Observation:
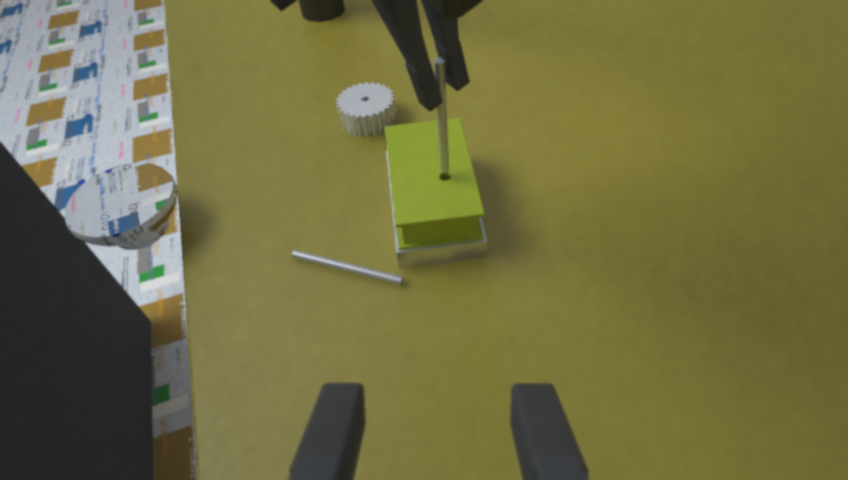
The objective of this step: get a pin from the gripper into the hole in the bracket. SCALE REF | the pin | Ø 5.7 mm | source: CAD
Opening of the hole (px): [445, 176]
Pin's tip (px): [444, 170]
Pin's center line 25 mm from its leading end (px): [443, 137]
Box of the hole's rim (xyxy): [438, 172, 451, 180]
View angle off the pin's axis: 48°
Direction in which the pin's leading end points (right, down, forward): [0.07, 0.65, 0.76]
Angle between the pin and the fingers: 15°
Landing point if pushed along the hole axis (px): [445, 176]
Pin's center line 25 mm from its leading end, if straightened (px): [443, 137]
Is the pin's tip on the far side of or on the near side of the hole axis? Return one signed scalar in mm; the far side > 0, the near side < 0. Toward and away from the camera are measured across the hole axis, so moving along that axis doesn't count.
0
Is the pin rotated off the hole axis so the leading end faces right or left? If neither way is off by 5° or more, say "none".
none
